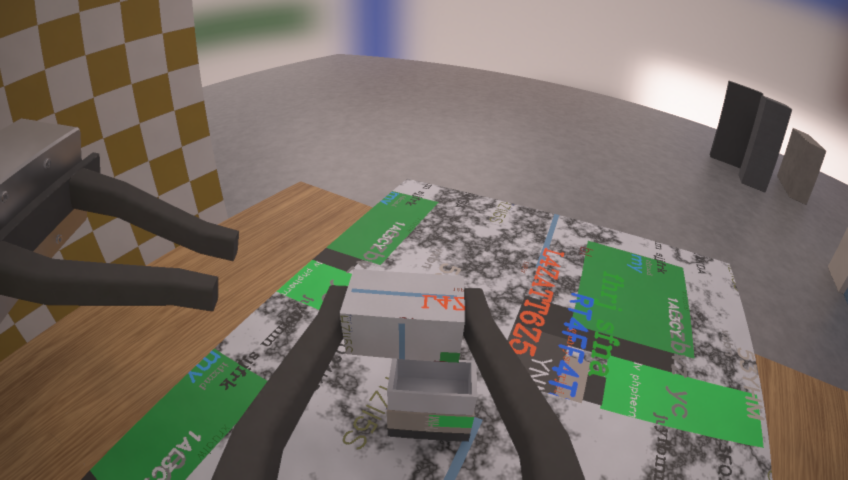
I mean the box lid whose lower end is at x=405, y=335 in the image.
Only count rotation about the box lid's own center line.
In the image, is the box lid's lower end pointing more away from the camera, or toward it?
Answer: Away
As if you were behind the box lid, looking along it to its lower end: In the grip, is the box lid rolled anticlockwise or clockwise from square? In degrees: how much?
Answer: 4 degrees clockwise
